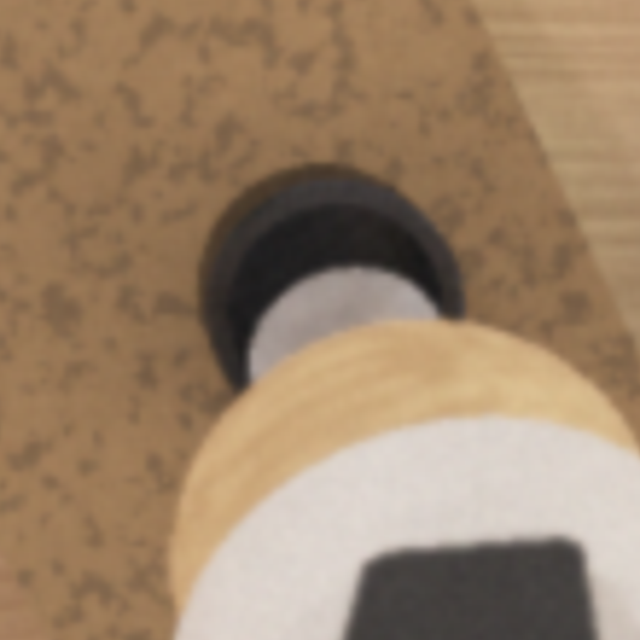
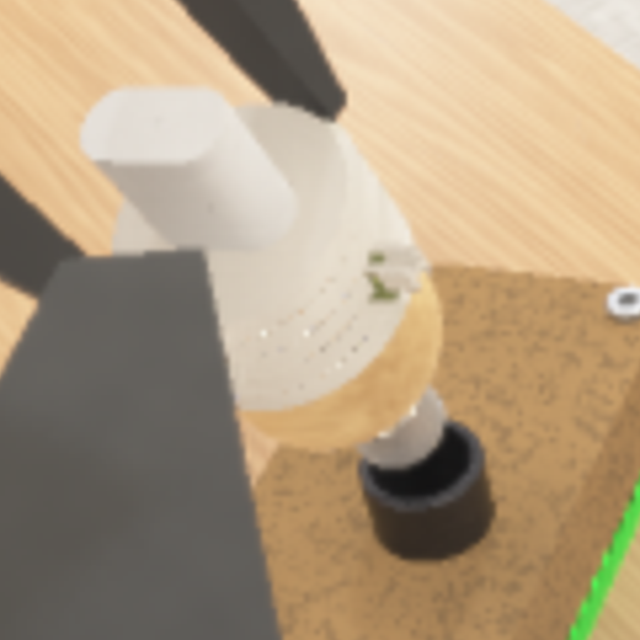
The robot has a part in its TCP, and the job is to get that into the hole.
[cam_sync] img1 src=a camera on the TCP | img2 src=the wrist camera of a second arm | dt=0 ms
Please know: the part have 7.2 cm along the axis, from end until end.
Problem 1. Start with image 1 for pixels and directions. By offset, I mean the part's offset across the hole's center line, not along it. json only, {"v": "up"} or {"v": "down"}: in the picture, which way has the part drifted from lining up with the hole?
{"v": "down"}
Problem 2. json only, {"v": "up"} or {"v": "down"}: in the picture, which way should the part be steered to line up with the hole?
{"v": "up"}
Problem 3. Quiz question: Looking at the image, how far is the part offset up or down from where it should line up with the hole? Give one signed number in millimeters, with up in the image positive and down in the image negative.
-1.6 mm
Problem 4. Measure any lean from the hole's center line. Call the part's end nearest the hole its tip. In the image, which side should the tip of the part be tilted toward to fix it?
Right
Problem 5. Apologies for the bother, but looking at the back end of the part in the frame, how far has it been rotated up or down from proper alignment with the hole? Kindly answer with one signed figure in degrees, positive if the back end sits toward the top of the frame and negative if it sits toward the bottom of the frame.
-20°
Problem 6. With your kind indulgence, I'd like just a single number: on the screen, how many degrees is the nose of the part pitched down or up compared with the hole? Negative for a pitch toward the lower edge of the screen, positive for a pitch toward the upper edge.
+20°
